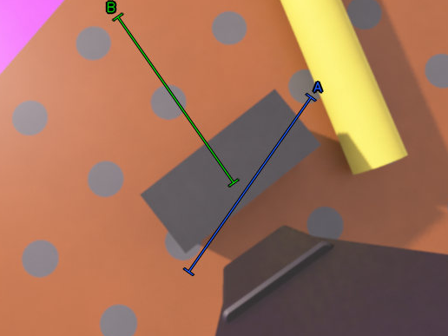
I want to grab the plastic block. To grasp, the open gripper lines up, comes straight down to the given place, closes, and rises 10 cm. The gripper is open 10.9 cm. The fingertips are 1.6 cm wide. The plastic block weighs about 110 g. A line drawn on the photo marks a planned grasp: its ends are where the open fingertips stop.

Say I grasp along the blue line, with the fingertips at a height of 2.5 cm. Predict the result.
It's held firmly, and lifts cleanly.
